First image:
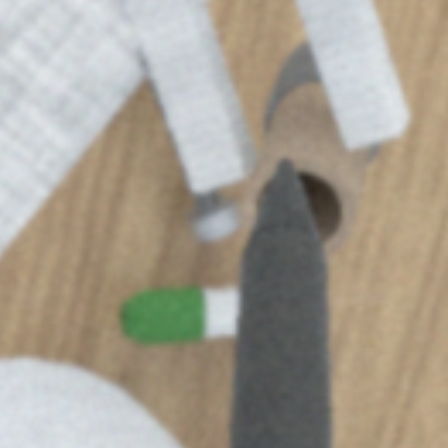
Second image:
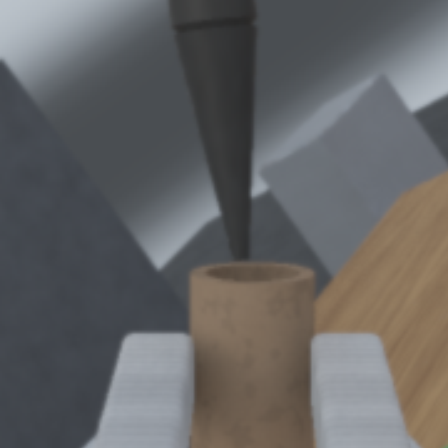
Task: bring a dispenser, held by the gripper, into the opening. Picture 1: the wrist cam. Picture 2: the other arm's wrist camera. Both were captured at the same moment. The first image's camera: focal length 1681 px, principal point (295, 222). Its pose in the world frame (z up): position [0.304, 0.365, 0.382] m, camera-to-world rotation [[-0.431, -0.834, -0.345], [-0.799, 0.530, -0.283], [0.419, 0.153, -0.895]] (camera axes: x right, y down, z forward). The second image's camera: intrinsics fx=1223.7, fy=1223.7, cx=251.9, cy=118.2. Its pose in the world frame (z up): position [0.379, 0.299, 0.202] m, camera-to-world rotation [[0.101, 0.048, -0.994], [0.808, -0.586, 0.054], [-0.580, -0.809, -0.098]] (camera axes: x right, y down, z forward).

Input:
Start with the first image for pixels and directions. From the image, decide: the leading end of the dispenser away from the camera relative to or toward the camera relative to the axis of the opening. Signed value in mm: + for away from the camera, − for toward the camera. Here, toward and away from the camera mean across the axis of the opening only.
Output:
-8

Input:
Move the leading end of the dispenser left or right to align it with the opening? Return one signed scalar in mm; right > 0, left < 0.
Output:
4

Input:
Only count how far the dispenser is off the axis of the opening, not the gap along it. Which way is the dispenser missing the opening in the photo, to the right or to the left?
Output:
It's missing it to the left.
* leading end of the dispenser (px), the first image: (285, 164)
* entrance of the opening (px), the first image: (299, 210)
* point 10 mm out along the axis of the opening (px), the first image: (290, 242)
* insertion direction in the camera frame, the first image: [0.13, -0.43, 0.89]
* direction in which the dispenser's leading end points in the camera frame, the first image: [0.00, -0.45, 0.89]
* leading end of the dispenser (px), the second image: (241, 259)
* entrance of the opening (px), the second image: (252, 272)
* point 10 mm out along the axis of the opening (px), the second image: (252, 195)
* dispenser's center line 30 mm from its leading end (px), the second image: (213, 15)
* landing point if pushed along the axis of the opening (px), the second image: (241, 284)
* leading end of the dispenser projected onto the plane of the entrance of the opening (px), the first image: (288, 155)

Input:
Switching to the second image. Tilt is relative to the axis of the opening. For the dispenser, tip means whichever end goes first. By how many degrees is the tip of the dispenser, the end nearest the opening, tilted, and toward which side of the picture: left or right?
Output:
6° to the right

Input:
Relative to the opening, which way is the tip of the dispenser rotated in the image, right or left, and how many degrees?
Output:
Right, 6 degrees
